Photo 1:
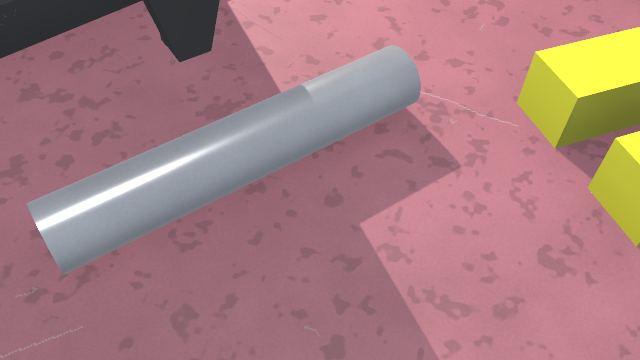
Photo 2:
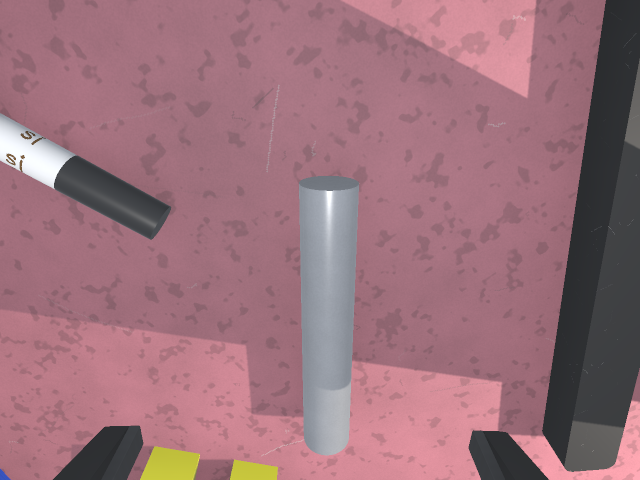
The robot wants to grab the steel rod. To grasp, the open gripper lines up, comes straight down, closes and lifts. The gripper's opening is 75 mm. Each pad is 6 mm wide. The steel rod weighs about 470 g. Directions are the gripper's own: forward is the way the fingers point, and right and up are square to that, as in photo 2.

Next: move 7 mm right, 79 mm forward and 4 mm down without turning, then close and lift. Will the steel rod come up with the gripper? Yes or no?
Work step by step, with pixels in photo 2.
Open fingertips: (237, 282) and (416, 286)
Their height above the table: 19 mm
Way in: clear.
The fingers overlap it by 4 mm from their tips.
They meet a corner or a slope.
That's too steep for friction to hold.
Answer: No

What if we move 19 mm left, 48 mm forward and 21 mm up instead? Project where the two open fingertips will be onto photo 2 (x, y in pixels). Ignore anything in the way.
(132, 259) and (368, 264)

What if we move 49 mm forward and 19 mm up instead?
(195, 263) and (425, 268)

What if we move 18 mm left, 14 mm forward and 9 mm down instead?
(98, 416) and (378, 420)

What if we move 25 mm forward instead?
(177, 361) and (438, 365)
